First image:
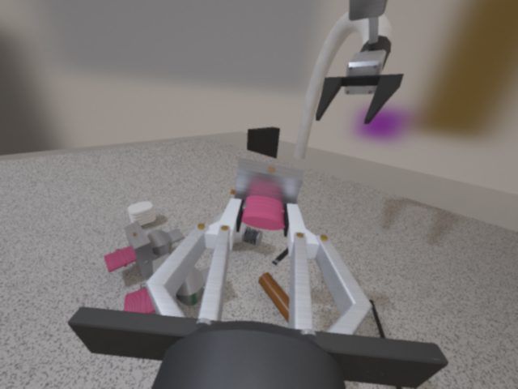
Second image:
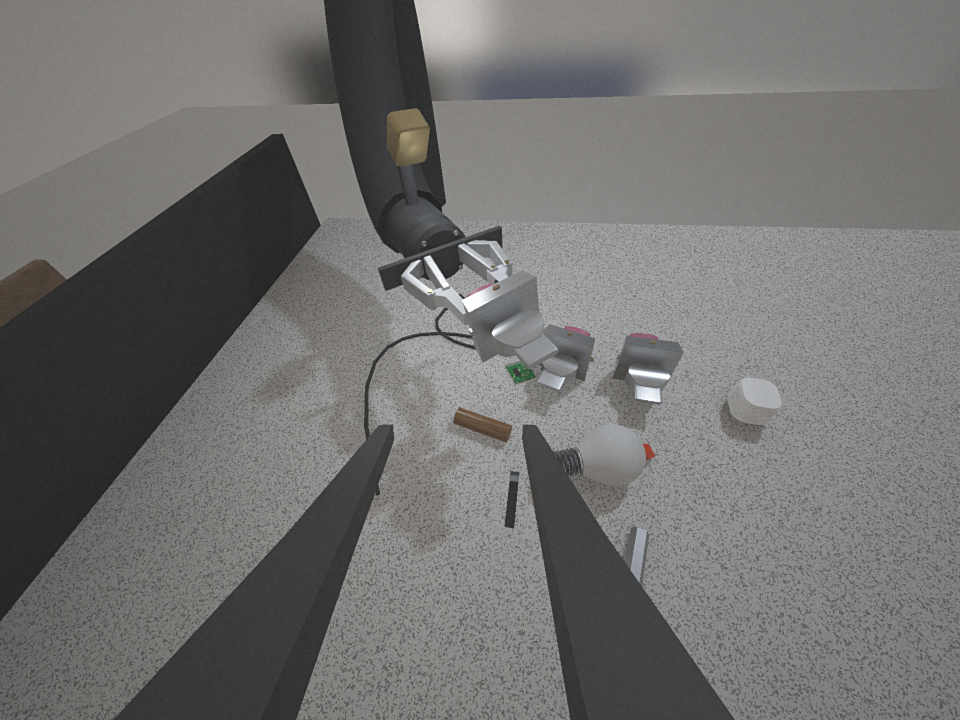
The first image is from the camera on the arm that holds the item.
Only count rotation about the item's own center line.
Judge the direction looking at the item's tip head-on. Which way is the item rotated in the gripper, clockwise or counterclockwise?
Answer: Counterclockwise
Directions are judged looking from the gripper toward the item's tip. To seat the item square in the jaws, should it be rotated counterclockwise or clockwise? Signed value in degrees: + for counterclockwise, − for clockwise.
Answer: 6
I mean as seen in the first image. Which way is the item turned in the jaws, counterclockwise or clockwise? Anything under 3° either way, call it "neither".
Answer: Clockwise
